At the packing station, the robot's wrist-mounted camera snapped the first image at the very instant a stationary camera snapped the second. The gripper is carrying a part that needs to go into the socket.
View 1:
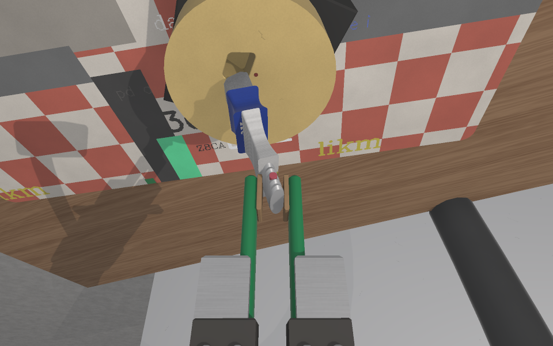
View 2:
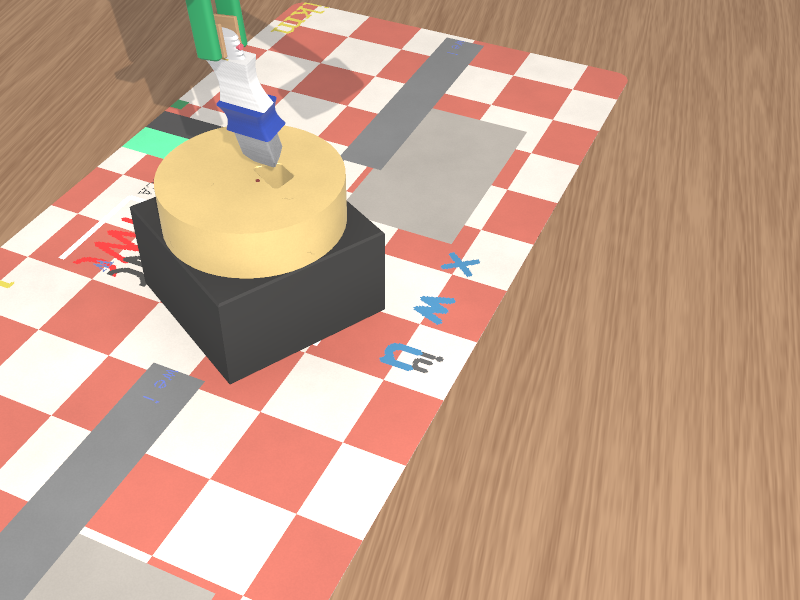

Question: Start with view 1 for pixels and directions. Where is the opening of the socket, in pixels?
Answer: (237, 68)
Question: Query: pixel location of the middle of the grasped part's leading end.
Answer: (234, 84)
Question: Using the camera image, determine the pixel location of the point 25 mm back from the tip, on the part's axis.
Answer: (246, 117)
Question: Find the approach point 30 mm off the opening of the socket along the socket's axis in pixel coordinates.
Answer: (236, 105)
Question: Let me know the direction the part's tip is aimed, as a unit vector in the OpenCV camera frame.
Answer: [-0.30, -0.77, 0.56]
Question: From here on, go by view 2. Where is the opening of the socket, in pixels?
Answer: (275, 173)
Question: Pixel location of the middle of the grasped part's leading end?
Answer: (268, 158)
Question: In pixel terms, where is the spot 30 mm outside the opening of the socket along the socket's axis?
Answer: (270, 117)
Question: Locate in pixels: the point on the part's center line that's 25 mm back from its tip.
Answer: (252, 117)
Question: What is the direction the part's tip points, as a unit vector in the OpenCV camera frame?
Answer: [0.18, 0.62, 0.76]
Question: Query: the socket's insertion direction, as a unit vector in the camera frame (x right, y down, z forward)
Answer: [-0.01, 0.74, 0.67]
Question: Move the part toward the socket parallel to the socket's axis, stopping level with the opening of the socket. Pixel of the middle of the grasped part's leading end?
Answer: (269, 168)
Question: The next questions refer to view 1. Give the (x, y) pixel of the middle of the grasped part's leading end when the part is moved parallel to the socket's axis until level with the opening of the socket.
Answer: (235, 78)
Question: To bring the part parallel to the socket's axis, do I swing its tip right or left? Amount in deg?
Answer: 13.7° right
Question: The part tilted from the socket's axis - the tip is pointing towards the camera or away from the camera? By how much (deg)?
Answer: 3.2° towards
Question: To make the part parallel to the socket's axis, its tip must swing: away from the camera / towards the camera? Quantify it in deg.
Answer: 3.2° away
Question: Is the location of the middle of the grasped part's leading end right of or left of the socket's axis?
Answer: Left
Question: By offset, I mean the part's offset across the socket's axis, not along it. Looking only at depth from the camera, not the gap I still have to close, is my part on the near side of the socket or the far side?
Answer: It's on the far side.
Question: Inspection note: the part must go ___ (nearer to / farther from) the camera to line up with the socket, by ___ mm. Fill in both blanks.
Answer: Nearer to, 5.3 mm
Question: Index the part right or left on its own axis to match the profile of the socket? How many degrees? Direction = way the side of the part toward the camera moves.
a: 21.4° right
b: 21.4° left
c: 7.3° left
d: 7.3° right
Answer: a
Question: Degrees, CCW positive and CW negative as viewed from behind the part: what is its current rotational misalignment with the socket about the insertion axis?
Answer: 21.4°
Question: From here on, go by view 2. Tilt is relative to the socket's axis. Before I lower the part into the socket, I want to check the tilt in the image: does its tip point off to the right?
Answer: Yes
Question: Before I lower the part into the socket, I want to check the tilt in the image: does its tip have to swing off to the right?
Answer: No
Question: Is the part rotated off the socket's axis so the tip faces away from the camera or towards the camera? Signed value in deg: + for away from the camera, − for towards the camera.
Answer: 7.0
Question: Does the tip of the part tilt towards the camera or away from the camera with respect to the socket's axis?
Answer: Away
